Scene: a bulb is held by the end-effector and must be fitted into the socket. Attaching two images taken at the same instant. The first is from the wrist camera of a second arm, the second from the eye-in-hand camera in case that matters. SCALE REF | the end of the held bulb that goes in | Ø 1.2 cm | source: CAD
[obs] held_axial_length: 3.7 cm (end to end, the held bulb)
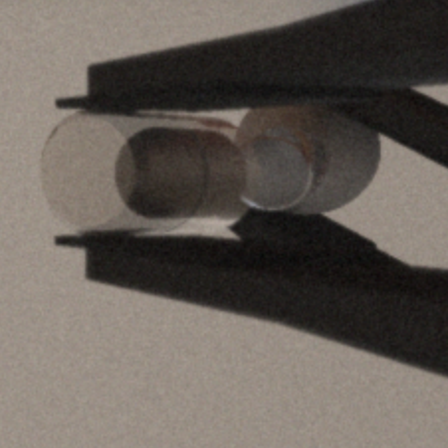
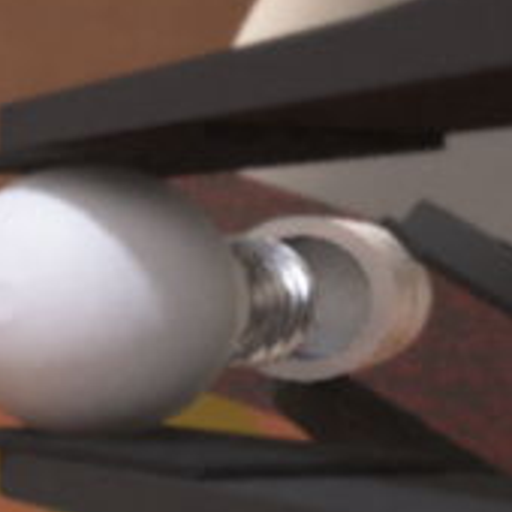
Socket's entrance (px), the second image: [300, 298]
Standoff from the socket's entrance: 19 mm
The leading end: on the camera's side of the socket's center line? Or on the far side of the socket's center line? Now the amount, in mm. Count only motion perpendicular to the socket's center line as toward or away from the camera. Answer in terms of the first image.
0 mm
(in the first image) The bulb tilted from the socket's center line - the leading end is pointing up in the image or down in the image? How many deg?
Down, 9.3°
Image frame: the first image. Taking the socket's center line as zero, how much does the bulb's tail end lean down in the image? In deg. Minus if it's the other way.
-9.3
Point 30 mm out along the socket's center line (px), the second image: [231, 304]
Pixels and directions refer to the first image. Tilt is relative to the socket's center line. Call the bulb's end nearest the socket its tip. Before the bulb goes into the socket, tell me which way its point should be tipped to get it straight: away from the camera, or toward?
Away
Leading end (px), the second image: [256, 301]
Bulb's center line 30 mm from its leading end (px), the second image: [55, 301]
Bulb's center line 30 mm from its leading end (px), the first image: [309, 146]
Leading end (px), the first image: [269, 173]
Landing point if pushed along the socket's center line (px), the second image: [297, 298]
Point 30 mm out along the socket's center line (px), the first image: [305, 174]
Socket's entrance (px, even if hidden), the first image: [203, 173]
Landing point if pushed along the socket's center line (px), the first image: [202, 172]
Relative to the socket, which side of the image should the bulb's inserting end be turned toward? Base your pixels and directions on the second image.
Left
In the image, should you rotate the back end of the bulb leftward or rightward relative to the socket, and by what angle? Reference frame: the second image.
Rightward, 17.2°
